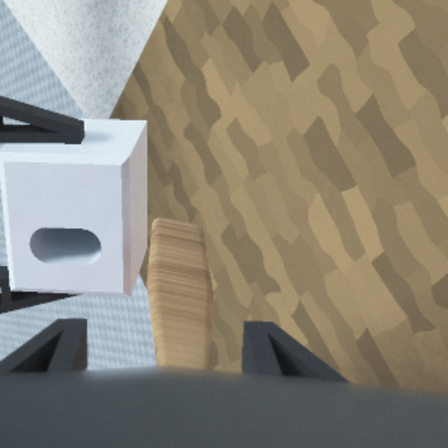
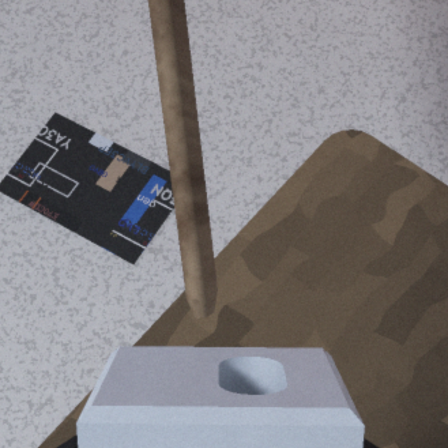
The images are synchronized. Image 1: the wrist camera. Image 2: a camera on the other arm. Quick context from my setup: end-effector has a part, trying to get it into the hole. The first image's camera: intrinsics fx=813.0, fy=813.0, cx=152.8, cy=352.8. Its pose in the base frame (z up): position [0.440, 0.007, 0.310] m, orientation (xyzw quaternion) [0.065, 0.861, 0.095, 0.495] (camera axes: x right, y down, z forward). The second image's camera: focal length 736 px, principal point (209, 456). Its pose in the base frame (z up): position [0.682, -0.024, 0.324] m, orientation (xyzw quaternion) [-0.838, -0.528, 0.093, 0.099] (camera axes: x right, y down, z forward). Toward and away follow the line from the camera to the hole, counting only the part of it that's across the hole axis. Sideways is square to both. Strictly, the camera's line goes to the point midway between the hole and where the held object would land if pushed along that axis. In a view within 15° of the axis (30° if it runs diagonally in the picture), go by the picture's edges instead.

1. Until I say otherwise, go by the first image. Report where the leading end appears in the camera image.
(177, 225)

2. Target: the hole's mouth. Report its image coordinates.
(65, 246)

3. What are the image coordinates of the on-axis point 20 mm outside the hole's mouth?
(48, 275)

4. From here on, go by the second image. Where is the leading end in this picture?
(205, 314)

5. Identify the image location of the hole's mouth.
(251, 374)

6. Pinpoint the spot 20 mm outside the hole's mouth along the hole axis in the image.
(255, 244)

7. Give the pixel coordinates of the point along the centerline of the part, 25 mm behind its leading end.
(188, 179)

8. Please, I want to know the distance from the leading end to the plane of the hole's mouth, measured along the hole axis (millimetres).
2.3

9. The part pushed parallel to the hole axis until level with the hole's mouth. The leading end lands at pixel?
(205, 326)

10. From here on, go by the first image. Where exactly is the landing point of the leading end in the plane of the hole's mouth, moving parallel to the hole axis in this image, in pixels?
(178, 222)

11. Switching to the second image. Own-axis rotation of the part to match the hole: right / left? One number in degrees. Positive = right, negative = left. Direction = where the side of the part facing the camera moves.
11

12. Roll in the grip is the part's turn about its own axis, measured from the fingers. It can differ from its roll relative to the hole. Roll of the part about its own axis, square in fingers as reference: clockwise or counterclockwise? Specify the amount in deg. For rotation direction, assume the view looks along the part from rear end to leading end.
11 degrees clockwise

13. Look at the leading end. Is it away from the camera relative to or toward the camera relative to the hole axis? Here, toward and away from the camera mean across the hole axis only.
away

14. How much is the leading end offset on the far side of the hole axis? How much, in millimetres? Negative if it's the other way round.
30.7

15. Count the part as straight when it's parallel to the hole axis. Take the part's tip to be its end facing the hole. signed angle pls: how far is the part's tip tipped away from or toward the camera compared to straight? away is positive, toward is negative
-5°

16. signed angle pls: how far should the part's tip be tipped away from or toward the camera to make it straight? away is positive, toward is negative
+5°

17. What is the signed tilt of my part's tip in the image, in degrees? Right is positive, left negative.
7°

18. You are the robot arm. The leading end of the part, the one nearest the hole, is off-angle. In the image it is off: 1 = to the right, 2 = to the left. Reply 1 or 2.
1
